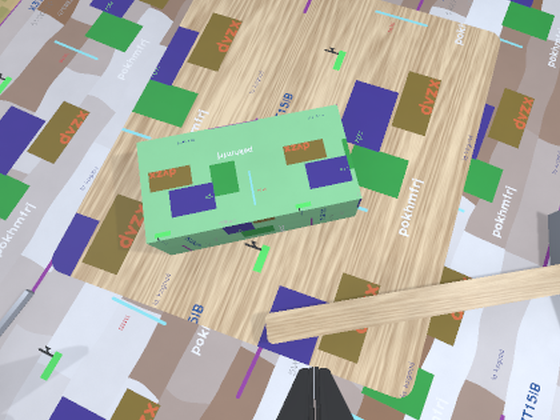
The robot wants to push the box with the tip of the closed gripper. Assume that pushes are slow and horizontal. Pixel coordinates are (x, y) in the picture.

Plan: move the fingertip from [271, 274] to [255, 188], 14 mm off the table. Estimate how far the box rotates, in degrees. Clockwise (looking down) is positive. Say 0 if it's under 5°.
0

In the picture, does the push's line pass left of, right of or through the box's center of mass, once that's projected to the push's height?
Through it

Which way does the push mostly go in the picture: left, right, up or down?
up
